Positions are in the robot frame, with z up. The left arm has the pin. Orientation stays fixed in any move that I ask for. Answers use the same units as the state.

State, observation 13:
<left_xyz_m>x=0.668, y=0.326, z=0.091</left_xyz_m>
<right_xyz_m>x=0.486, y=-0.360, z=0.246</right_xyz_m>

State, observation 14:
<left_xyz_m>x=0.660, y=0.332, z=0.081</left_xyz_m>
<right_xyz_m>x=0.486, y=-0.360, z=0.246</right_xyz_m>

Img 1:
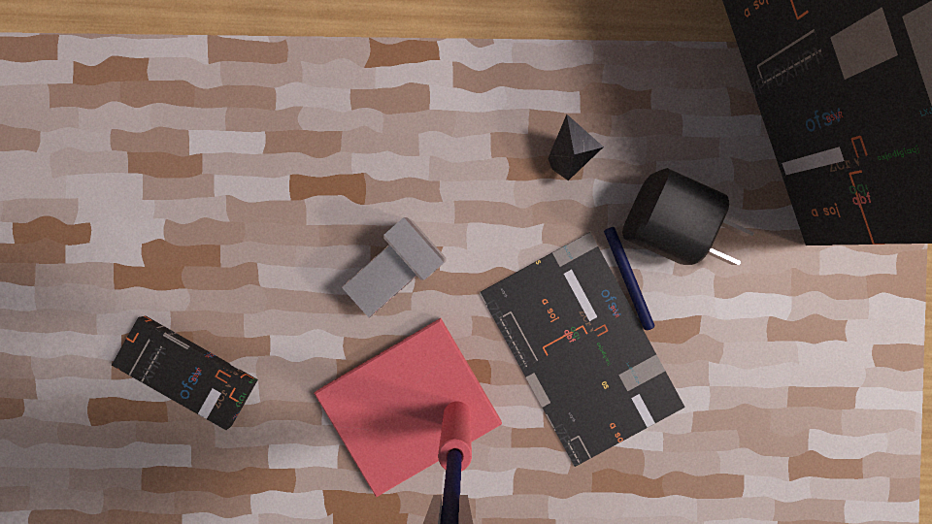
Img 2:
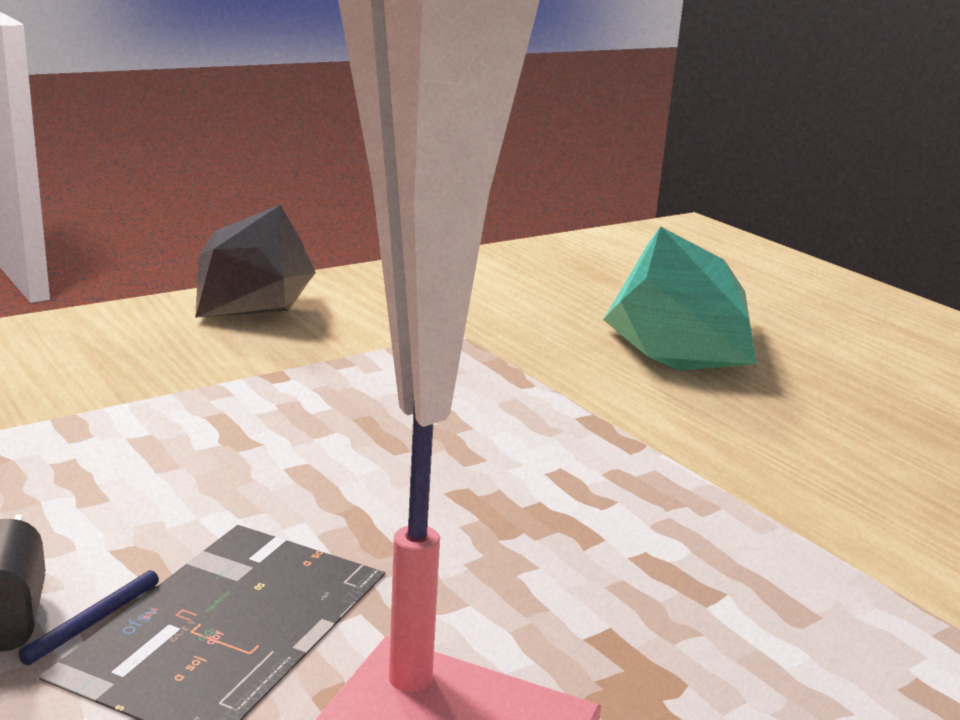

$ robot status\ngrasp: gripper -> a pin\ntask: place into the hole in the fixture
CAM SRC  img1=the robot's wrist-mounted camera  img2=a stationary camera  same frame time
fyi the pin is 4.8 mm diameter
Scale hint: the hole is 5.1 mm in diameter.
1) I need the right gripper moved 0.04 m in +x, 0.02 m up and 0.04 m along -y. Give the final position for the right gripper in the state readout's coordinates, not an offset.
x=0.526, y=-0.400, z=0.266
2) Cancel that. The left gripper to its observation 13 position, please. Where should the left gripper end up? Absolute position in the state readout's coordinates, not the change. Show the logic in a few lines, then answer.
Now at x=0.660, y=0.332, z=0.081
Move by x=0.008, y=-0.006, z=0.010
x: 0.660 + 0.008 = 0.668
y: 0.332 - 0.006 = 0.326
z: 0.081 + 0.010 = 0.091
Answer: x=0.668, y=0.326, z=0.091
